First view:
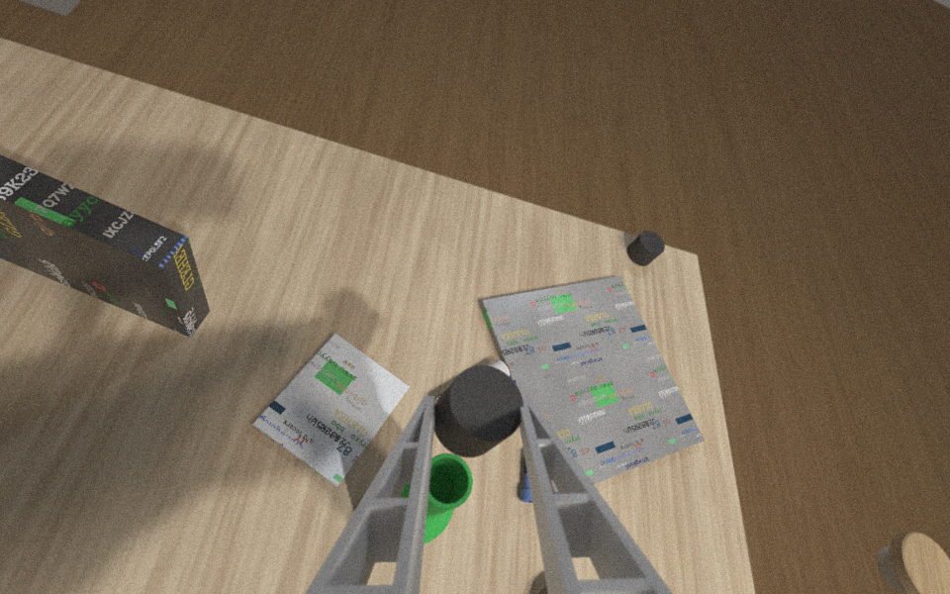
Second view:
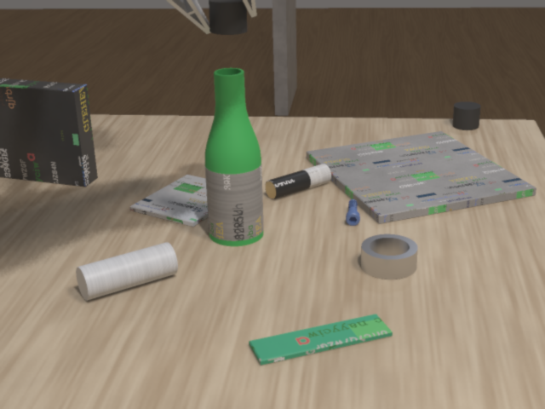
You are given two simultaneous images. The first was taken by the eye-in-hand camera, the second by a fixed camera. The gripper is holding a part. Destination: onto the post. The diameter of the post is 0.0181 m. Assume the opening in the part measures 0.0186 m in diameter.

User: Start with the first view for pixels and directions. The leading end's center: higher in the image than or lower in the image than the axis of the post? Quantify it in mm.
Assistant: higher, 15 mm
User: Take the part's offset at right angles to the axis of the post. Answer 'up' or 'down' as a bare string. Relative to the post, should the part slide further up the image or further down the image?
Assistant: down
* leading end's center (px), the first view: (466, 421)
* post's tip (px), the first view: (447, 480)
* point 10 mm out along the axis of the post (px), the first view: (456, 475)
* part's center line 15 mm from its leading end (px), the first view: (483, 406)
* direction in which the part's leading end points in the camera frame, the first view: [-0.33, 0.50, 0.80]
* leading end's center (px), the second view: (228, 31)
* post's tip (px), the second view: (228, 71)
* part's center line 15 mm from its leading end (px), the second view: (227, 6)
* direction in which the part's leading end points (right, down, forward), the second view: [0.00, 0.93, 0.37]
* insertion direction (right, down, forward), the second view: [0.03, 0.91, 0.41]
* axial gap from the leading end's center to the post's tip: 21 mm
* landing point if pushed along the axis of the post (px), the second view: (230, 65)
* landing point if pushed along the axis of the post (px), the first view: (448, 436)
